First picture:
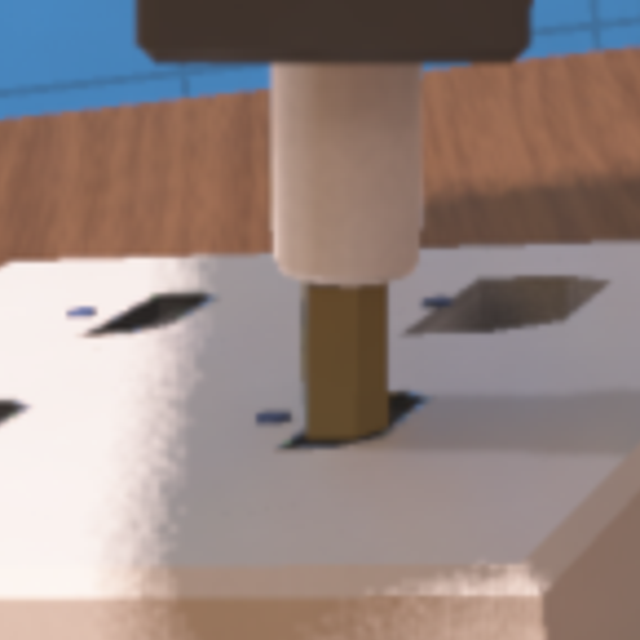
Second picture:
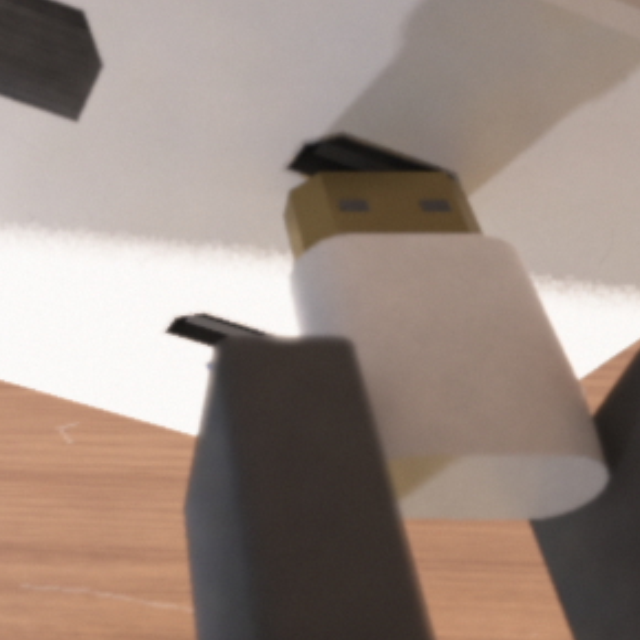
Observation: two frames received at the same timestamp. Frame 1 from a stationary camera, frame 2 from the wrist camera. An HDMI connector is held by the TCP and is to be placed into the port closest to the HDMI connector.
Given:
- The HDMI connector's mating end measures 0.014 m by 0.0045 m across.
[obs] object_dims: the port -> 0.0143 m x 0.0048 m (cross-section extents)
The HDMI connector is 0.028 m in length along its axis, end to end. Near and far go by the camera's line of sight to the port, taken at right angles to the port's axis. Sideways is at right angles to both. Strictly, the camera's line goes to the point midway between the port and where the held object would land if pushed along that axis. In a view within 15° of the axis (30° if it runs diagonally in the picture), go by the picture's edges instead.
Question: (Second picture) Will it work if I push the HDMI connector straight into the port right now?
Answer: No. Tilt the HDMI connector's tail end 8 degrees left and 3 degrees farther from the camera, pivoting on its tip. Turn it 19 degrees clockwise, as seen from its tail end. Move the HDMI connector 0.6 mm right and 0.8 mm closer to the camera. Then push it straight in.
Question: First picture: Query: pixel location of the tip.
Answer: (342, 402)
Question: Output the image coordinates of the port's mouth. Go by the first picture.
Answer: (361, 419)
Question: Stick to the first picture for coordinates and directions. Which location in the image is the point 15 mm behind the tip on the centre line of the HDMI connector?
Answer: (344, 137)
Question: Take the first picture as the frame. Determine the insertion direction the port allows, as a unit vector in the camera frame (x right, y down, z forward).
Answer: [0.08, 0.96, 0.27]
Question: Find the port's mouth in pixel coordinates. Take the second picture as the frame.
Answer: (380, 176)
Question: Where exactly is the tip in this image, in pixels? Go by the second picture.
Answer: (374, 192)
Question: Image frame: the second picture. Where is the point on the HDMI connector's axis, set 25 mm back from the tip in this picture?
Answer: (461, 446)
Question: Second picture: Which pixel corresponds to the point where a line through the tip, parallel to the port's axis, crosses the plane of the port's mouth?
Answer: (373, 184)
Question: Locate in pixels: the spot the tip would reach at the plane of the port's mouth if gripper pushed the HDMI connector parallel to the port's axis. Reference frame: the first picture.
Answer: (344, 419)
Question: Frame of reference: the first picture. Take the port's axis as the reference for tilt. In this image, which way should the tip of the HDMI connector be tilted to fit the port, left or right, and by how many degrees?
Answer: Right, 5 degrees
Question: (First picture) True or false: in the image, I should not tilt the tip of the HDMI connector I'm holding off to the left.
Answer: True
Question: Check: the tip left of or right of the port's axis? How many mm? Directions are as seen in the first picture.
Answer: left, 1.0 mm
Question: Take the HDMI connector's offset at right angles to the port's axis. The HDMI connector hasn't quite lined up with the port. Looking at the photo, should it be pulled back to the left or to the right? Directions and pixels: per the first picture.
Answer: It should be pulled back to the right.
